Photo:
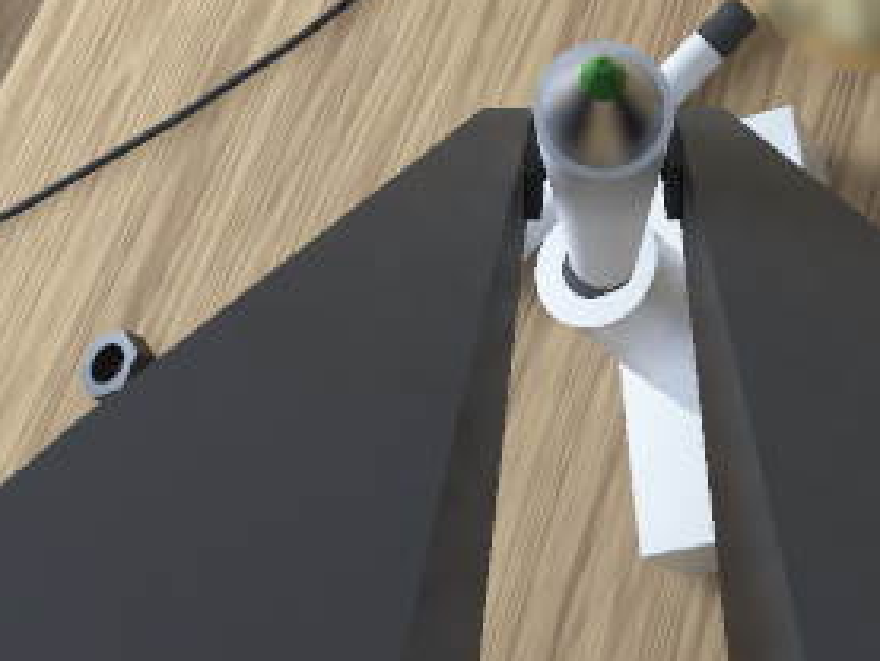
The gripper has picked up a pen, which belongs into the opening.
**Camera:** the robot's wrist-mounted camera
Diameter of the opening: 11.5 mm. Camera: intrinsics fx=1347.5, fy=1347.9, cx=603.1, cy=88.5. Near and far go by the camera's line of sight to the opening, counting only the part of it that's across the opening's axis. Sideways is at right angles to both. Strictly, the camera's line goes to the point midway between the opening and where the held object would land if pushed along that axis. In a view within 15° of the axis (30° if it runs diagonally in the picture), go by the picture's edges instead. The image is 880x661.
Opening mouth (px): x=595, y=263
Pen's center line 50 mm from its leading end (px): x=603, y=219
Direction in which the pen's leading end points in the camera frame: [0.00, 0.22, 0.98]
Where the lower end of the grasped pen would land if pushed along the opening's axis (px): x=638, y=290
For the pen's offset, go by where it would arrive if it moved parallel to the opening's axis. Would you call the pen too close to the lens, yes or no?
Yes
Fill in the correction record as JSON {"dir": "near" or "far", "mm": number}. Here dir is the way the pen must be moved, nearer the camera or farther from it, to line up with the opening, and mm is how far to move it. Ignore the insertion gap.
{"dir": "far", "mm": 9.2}
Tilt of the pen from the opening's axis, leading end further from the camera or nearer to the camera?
Further
